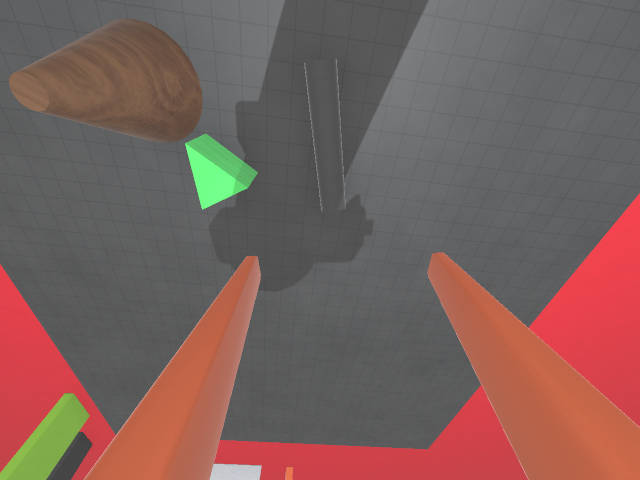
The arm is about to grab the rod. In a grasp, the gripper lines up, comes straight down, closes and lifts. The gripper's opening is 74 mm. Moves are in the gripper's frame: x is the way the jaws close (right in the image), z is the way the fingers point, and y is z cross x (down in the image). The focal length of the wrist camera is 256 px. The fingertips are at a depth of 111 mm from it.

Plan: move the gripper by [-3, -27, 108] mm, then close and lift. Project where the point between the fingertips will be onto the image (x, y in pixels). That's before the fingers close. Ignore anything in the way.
[328, 146]

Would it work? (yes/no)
no

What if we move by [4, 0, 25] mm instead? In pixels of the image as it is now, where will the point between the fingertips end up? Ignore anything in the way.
[347, 235]

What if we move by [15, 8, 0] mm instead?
[377, 278]

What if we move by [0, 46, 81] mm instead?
[333, 248]

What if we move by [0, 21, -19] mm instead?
[346, 334]

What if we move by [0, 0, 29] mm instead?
[339, 231]

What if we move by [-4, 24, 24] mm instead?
[331, 273]

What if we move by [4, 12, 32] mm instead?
[345, 246]

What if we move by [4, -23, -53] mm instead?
[387, 328]
